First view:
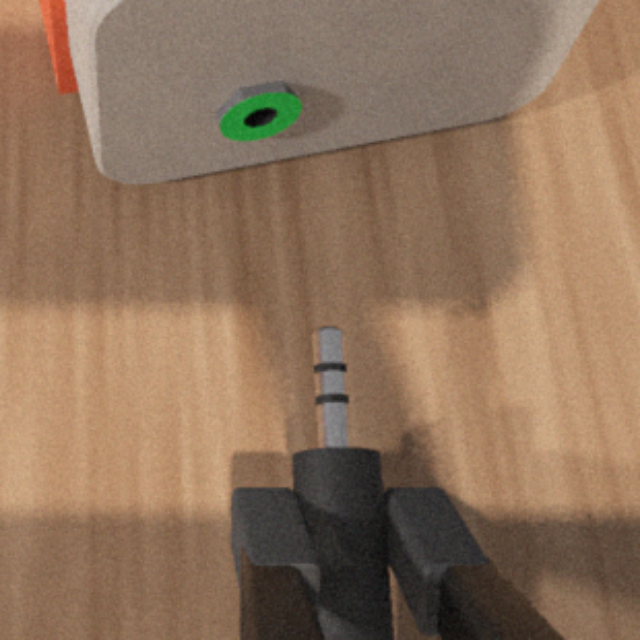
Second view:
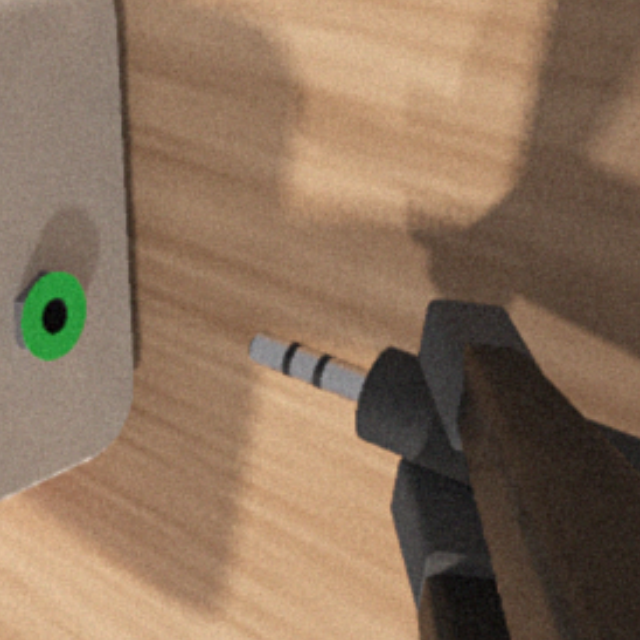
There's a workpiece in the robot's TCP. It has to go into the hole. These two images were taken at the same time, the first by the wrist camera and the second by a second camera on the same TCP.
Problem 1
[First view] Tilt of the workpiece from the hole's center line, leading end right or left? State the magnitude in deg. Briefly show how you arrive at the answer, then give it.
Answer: Leading end at (327, 329)
30 mm back along its center line: (345, 610)
If it were straight, that would be at (412, 600)
The difference has a component of 66.7 px left
At about 9.93 px/mm, that's 66.7 / 9.93 = 6.7 mm
Its rear end leans asin(6.7 / 30) = 13° that way, so its leading end points right
So: right, 13°
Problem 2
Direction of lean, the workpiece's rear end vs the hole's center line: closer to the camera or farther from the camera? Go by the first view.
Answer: farther
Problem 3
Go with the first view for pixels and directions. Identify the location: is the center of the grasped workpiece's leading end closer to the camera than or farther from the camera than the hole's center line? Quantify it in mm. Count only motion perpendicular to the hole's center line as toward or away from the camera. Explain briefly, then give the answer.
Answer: The first view: leading end at (327, 329), hole at (260, 117)
The second view: leading end at (255, 344), hole at (54, 316)
Let g be the gap along the axis, d the offset away from the first view's camera, and s the offset to the right in the first view
s ≈ 0.2 mm
In the first view it looks 24.7 mm out along the axis: 0.86 g + 0.5 d = 24.7
In the second view it looks -1.5 mm across the axis (down is positive): -0.61 d - 0.79 s = -1.5
Solving: g = 27.4 mm, d = 2.2 mm
So: farther, 2.2 mm
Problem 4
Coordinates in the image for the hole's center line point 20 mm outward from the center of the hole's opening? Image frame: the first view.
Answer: (306, 264)
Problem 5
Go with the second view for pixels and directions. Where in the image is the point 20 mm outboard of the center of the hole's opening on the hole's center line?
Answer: (187, 344)
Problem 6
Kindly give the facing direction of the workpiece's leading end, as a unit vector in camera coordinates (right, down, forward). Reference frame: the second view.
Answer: [-0.82, -0.24, 0.51]
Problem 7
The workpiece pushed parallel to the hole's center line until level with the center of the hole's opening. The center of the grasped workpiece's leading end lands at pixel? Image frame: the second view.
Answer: (67, 305)
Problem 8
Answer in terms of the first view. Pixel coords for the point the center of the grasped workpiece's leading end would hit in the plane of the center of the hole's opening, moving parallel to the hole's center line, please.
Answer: (264, 125)
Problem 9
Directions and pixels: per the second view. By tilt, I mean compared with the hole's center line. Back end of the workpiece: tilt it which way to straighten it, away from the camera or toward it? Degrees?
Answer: Toward the camera, 10°
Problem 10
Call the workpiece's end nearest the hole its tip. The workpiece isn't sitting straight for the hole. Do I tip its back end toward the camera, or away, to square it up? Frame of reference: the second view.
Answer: Toward
